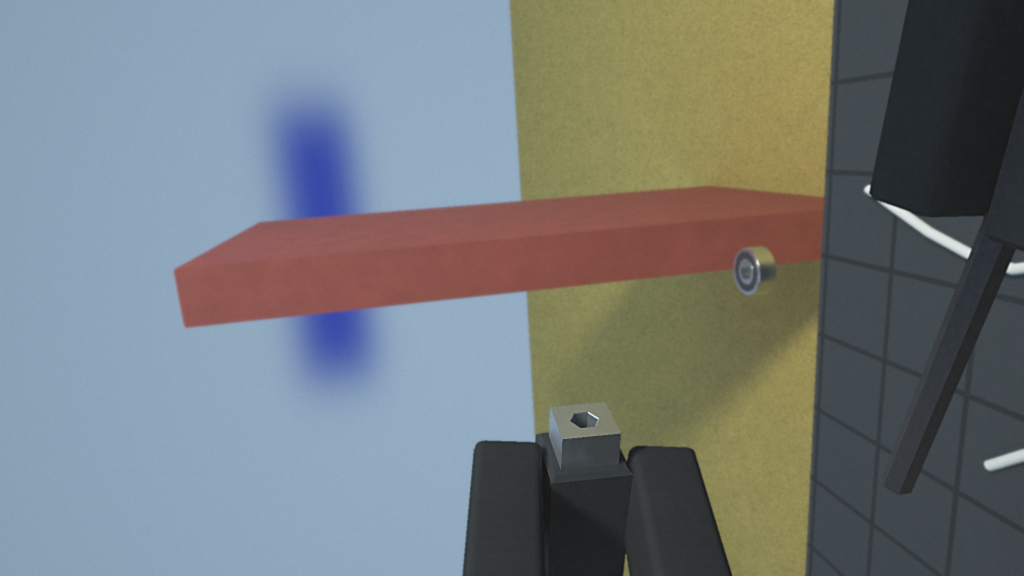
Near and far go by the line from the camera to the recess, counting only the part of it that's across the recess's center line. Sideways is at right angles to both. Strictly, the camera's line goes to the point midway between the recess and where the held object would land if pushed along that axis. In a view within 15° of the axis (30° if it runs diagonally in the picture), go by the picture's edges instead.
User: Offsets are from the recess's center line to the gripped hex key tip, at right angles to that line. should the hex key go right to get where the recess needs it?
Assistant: no
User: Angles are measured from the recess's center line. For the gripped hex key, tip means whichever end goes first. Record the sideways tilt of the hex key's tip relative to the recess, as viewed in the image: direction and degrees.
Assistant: Left, 2.4°
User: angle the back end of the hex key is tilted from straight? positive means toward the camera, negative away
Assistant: +3.9°
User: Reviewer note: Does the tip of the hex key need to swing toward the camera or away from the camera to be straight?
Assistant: The tip needs to swing 3.9° toward the camera.
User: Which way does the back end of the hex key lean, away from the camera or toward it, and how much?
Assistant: Toward the camera, 3.9 degrees.
